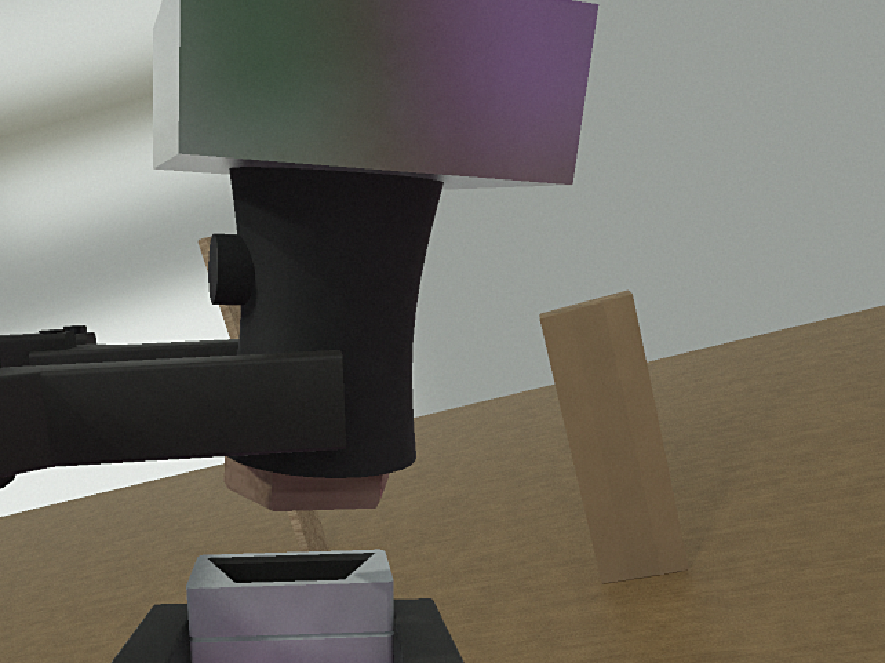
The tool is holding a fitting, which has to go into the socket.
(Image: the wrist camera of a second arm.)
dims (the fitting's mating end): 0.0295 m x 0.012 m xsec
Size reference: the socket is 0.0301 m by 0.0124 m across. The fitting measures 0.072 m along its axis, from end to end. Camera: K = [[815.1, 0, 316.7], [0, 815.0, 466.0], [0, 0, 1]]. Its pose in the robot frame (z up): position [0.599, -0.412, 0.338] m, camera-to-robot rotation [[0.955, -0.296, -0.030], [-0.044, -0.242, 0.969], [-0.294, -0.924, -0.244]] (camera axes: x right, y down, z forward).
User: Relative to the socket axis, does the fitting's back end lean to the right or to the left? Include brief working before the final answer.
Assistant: Tip at (316, 498)
50 mm back along its center line: (336, 183)
If it were straight, that would be at (307, 185)
The difference has a component of 28.2 px to the right
At about 6.57 px/mm, that's 28.2 / 6.57 = 4.3 mm
Its back end leans asin(4.3 / 50) = 5° that way, so its tip points to the left
So: Right
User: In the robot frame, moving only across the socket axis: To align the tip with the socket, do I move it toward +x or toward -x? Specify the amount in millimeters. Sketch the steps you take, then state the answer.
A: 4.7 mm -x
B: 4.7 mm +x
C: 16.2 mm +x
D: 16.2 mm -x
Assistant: Move to the right ≈ -5.0 mm, along [0.96, -0.02, -0.27]
Move further from the camera ≈ 13.1 mm, along [0.01, 1.00, -0.03]
x: -5.0 × 0.96 + 13.1 × 0.01 = -4.7 mm
So: A
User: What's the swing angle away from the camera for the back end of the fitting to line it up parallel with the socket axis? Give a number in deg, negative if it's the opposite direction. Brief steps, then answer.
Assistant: If it were straight, the fitting would be seen about 75° from end-on
It's seen about 71° from end-on
Its back end leans 75 - 71 = 4° nearer to the camera, so its tip points further from the camera
So: +4
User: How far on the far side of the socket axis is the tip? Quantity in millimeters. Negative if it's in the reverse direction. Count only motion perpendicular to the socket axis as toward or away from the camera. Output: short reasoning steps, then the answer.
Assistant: Tip at (316, 498), socket at (290, 567)
Gap along the axis ≈ 16.9 mm
Pushed straight in, it lands at (319, 592)
Its miss has a component of 25.8 px nearer to the camera
Scale that way ≈ 1.97 px/mm
Offset = 25.8 / 1.97 = 13.1 mm
So: -13.1
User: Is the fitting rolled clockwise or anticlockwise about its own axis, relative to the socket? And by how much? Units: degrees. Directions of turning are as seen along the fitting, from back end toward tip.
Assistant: 14 deg anticlockwise
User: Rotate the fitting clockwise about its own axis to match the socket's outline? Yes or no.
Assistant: Yes
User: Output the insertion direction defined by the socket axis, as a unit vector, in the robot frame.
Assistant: [-0.27, -0.02, -0.96]
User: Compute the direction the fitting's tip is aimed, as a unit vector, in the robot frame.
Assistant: [-0.35, 0.06, -0.94]
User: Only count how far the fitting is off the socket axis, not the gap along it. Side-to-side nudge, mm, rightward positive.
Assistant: -5.0 mm
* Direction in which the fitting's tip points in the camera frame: [-0.06, 0.95, 0.29]
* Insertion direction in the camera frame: [0.03, 0.98, 0.22]
